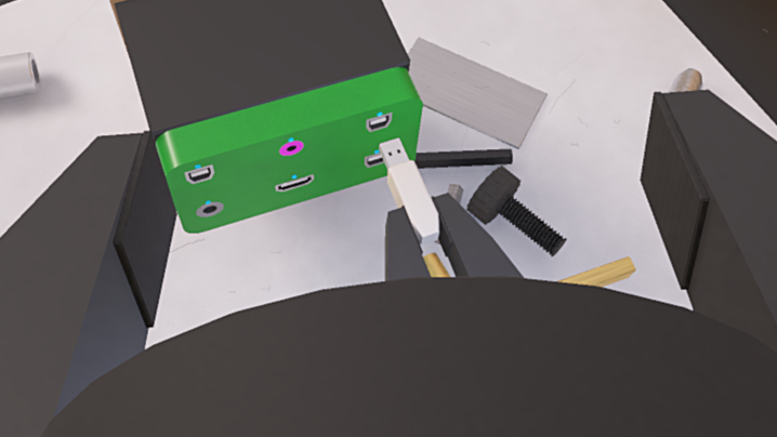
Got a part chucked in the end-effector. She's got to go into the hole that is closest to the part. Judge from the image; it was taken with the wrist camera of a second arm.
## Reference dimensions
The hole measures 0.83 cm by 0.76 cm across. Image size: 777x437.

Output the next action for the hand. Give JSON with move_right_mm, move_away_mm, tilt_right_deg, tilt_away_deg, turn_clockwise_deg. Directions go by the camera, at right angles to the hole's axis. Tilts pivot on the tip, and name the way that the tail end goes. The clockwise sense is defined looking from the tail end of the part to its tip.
{"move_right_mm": 0.0, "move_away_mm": 0.0, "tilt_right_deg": -1, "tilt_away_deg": 0, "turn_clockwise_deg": 0}

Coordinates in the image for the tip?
(388, 145)

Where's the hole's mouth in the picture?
(378, 122)

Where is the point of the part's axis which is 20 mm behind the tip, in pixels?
(407, 188)

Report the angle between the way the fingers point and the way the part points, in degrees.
4

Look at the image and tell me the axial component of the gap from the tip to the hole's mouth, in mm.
11.0

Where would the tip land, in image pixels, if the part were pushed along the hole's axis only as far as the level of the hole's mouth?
(378, 122)
